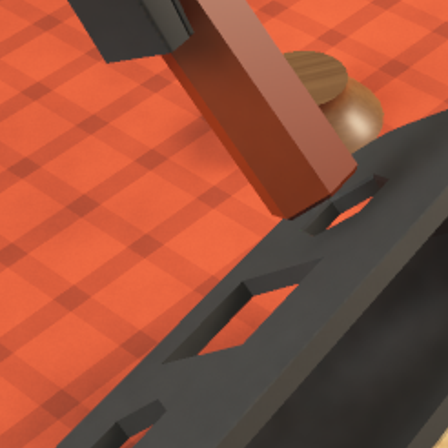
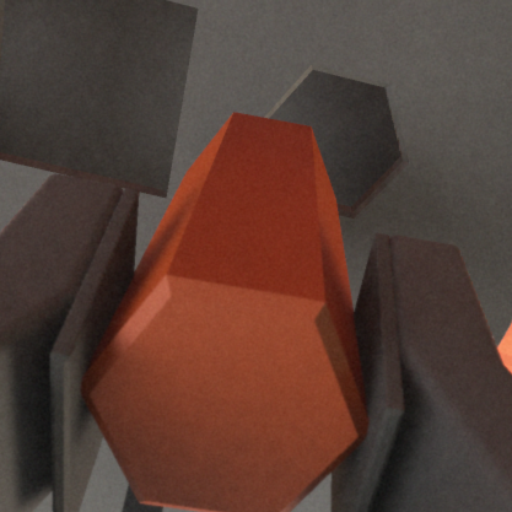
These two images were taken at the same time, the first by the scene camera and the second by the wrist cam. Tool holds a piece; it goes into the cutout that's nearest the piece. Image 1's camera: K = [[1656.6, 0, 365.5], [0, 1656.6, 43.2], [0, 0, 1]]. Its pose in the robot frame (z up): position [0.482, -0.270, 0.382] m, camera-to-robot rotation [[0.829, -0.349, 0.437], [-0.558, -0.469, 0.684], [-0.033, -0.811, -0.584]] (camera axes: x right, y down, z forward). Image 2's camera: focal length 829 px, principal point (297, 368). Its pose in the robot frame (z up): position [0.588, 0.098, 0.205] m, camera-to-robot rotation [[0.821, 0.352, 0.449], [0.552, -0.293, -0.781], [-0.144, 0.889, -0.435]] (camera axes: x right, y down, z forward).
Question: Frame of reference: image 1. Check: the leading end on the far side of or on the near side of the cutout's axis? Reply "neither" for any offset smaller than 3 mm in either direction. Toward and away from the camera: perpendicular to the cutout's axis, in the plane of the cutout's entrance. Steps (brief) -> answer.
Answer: Leading end at (317, 194), cutout at (343, 204)
Gap along the axis ≈ 9.2 mm
Pushed straight in, it lands at (338, 224)
Its miss has a component of 12.8 px to the near side
Scale that way ≈ 1.01 px/mm
Offset = 12.8 / 1.01 = 12.7 mm
Answer: Near side
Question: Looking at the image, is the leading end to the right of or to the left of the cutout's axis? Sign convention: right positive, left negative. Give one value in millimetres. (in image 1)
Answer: -3.8
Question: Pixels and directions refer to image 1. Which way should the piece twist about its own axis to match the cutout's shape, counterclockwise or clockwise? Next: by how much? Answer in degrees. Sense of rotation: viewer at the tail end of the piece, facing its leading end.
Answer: Clockwise, 3°
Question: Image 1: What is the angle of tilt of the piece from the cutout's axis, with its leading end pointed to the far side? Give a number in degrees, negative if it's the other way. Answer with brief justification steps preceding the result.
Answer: If it were straight, the piece would be seen about 77° from end-on
It's seen about 77° from end-on
Its tail end leans 77 - 77 = 0°
Answer: 0
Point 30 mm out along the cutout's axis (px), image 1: (277, 108)
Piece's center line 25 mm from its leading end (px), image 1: (259, 110)
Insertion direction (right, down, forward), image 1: [0.55, 0.82, 0.18]
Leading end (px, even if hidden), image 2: (262, 183)
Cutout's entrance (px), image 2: (333, 144)
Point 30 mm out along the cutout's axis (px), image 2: (341, 186)
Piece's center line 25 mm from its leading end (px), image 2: (255, 226)
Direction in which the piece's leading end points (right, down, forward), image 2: [0.00, -0.44, 0.90]
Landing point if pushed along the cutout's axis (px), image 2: (264, 171)
